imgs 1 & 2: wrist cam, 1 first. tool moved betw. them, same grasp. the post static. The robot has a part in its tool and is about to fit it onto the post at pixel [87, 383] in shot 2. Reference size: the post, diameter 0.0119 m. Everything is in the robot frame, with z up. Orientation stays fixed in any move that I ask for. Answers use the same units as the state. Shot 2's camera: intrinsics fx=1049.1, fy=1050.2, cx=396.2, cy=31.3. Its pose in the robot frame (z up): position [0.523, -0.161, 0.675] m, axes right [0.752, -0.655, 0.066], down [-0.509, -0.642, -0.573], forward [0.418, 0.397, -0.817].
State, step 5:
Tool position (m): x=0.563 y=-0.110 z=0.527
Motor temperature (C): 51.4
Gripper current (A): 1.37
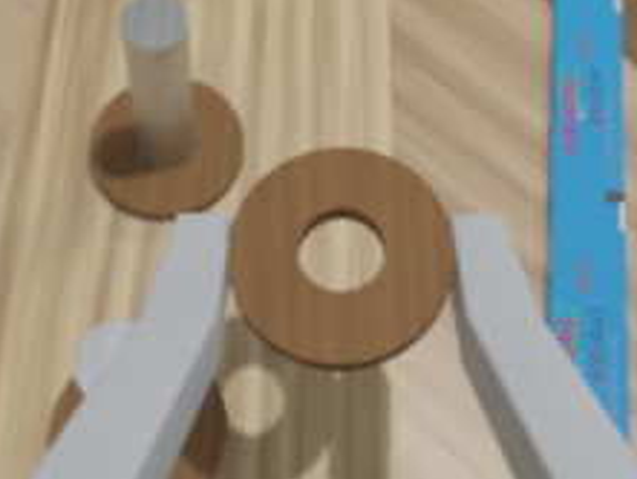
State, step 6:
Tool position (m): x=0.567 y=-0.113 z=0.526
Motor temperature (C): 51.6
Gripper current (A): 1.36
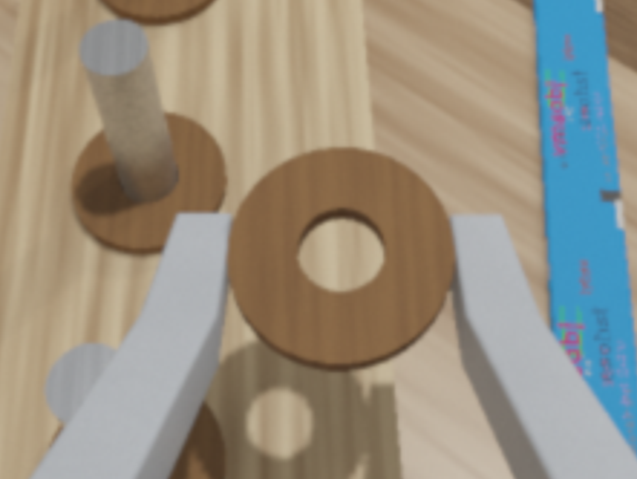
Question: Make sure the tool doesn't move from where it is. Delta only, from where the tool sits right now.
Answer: x=0.000 y=0.000 z=0.000
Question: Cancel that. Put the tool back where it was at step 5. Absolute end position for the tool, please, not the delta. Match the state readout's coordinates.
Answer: x=0.563 y=-0.110 z=0.527
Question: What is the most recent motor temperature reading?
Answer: 51.6 C
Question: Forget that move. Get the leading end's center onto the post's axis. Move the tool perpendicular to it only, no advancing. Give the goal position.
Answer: x=0.530 y=-0.101 z=0.526
